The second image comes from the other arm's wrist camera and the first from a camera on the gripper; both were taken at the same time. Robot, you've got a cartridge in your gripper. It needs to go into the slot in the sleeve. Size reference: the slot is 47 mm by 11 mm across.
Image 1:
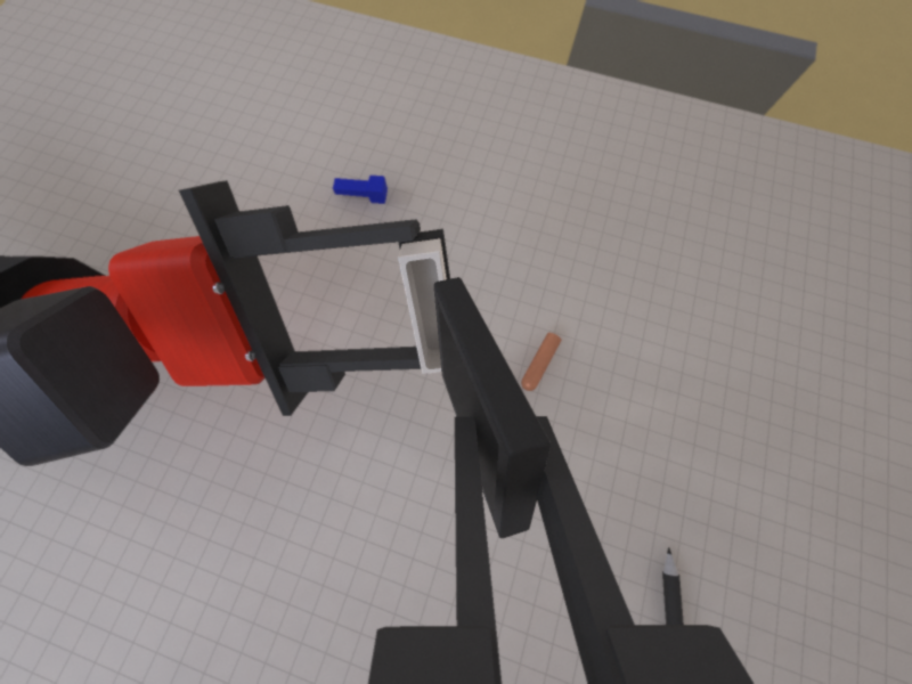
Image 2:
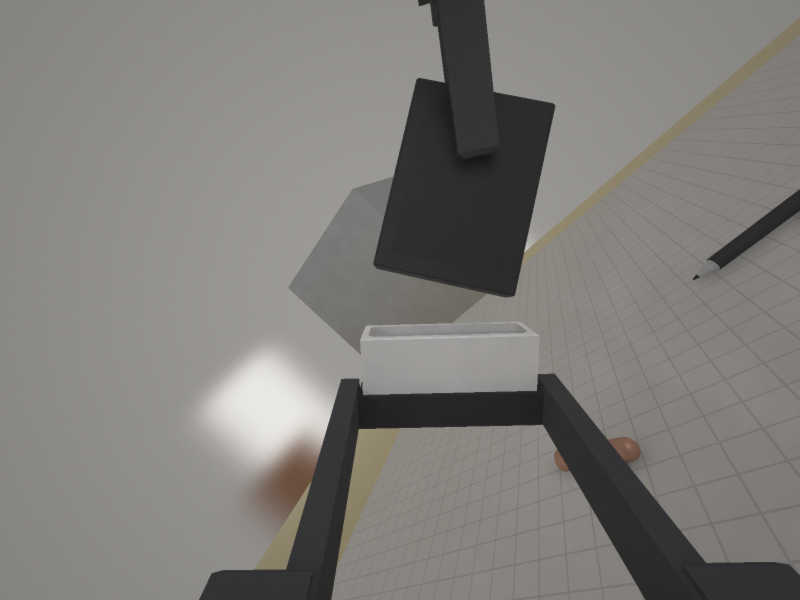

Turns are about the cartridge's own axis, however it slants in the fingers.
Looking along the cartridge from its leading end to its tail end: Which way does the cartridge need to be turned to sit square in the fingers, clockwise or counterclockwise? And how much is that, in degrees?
counterclockwise, 2 degrees
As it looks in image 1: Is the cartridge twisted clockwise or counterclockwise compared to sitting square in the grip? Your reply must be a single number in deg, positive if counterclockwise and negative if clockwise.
+2
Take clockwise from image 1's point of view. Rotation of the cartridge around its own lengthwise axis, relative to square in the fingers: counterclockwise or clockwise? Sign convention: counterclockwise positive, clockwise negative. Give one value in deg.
+2
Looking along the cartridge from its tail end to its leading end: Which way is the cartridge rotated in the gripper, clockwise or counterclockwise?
counterclockwise
